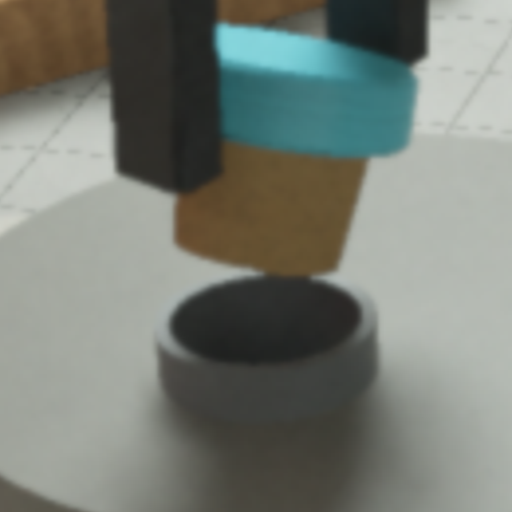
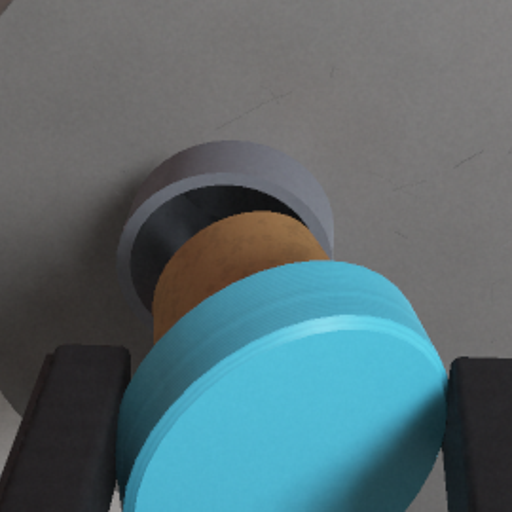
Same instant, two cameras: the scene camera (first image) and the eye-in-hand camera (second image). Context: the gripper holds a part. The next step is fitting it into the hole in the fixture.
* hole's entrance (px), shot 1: (265, 318)
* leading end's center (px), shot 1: (256, 255)
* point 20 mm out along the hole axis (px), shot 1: (255, 190)
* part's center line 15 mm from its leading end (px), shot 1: (272, 151)
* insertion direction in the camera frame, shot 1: [0.04, 0.82, 0.57]
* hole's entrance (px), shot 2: (225, 266)
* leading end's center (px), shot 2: (240, 286)
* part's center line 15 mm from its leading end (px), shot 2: (268, 370)
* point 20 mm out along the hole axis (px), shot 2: (203, 377)
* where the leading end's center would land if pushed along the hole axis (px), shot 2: (246, 247)
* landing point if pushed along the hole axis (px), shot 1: (260, 304)

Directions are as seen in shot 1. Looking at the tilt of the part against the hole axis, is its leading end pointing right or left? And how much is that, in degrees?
13° left

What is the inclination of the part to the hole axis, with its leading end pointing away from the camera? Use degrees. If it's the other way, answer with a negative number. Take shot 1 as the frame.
-15

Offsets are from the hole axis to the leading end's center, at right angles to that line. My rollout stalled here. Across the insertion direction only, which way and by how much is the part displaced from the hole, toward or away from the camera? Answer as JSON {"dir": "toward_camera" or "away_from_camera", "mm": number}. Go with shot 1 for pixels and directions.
{"dir": "away_from_camera", "mm": 5}

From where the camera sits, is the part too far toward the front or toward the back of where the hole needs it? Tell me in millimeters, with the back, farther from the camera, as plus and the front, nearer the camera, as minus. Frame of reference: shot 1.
+5 mm
